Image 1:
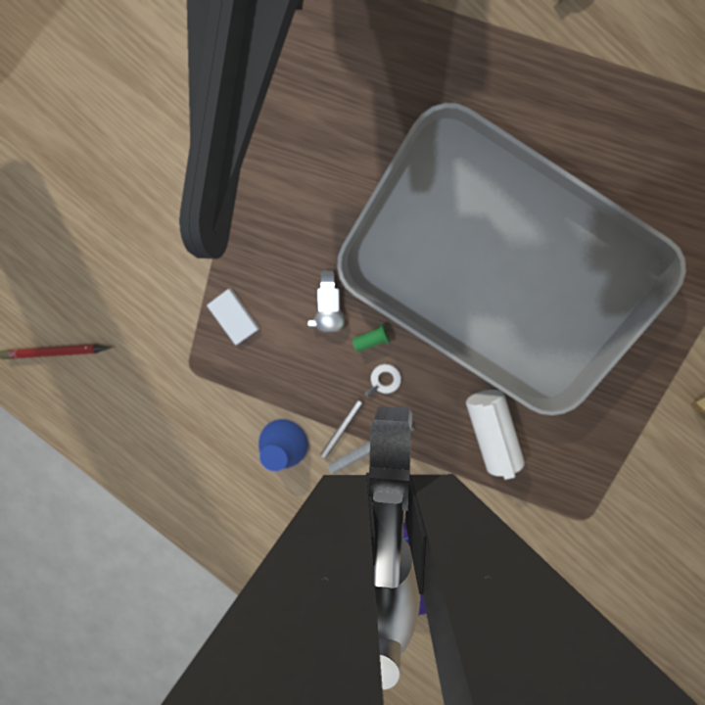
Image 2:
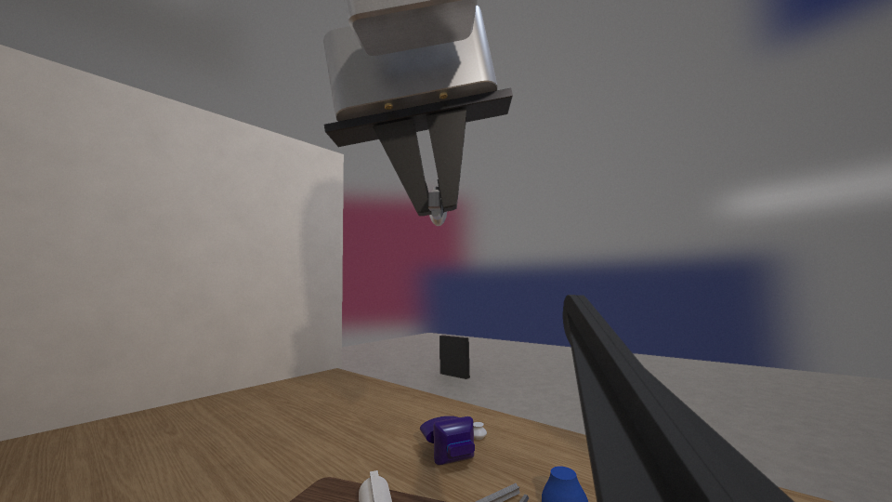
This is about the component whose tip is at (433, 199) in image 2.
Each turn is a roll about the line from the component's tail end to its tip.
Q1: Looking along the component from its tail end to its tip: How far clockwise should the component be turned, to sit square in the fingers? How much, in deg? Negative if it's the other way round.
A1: 9
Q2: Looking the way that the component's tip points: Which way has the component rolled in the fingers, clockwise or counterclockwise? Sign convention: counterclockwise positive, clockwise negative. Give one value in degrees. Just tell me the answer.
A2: 9
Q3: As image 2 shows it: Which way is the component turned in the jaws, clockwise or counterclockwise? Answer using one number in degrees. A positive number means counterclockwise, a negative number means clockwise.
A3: -9
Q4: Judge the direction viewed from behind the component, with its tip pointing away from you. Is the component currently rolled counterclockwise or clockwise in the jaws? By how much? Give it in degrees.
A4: counterclockwise, 9°
